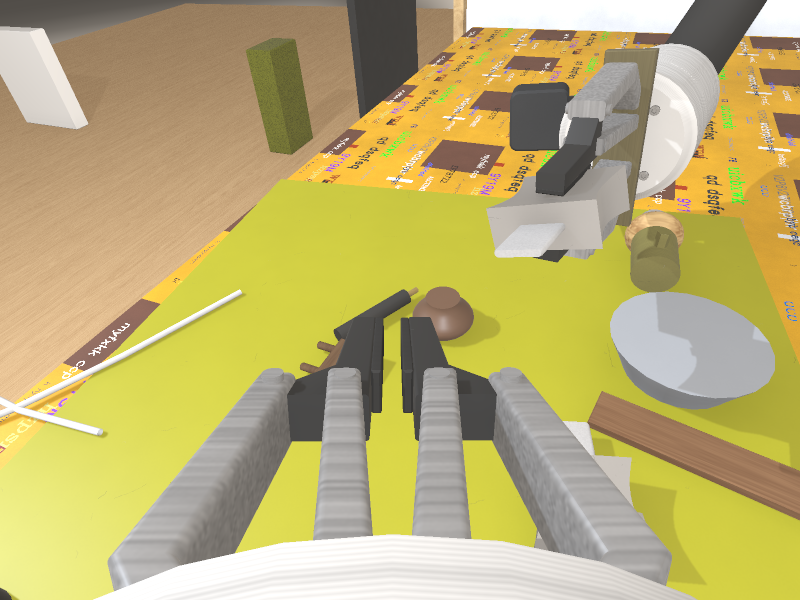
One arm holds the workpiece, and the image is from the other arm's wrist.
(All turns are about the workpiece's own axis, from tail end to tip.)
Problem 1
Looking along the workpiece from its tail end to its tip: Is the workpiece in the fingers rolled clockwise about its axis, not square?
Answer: Yes

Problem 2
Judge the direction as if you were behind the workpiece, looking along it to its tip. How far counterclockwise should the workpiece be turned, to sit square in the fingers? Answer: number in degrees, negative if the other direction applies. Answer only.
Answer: +13

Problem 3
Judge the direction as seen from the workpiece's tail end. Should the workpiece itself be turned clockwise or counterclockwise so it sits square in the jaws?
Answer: Counterclockwise
